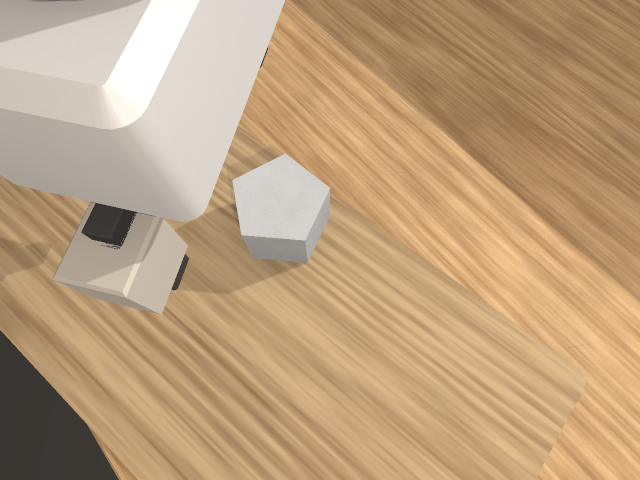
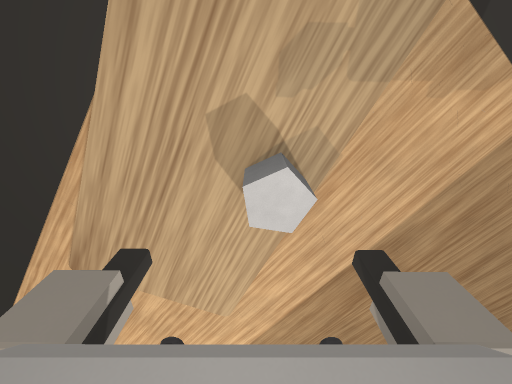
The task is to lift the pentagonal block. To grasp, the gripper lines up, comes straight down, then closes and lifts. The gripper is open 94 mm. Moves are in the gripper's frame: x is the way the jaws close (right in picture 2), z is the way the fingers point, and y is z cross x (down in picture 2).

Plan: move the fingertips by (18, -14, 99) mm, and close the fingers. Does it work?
No.

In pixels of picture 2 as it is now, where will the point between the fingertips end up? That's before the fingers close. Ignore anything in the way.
(273, 163)

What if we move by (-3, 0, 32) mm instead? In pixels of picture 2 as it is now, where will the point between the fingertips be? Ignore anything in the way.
(248, 218)

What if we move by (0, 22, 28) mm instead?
(252, 251)

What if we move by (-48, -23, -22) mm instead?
(102, 249)
